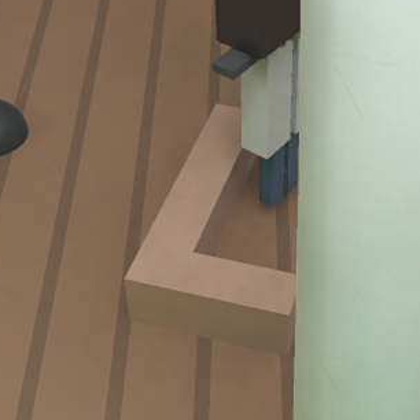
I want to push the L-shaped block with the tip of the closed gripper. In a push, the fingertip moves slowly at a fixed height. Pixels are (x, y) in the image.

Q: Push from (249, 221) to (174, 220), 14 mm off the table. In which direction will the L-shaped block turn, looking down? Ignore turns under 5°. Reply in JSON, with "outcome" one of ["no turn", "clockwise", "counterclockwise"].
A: {"outcome": "counterclockwise"}
